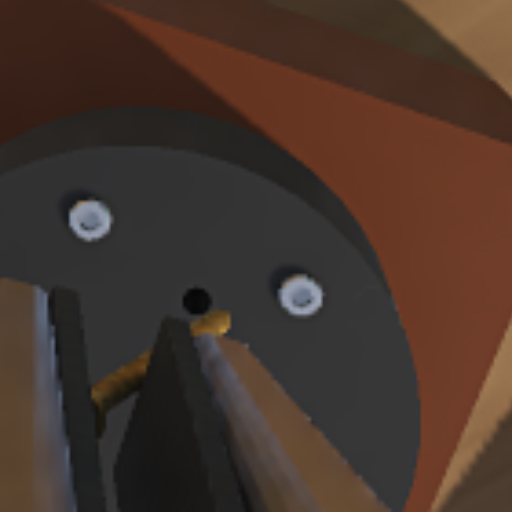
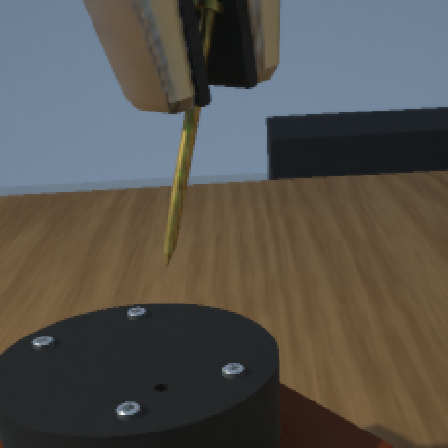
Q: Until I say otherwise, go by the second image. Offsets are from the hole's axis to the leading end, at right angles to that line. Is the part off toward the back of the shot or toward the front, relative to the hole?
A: Toward the front

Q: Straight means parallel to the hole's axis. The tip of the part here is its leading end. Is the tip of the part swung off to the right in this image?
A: No.

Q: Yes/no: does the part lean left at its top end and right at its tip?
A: no

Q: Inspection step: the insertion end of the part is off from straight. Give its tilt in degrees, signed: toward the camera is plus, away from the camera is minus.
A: 8.9°

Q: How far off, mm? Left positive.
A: -3.8 mm

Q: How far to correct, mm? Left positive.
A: 3.8 mm

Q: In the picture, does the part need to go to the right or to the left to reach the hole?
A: It needs to go to the left.
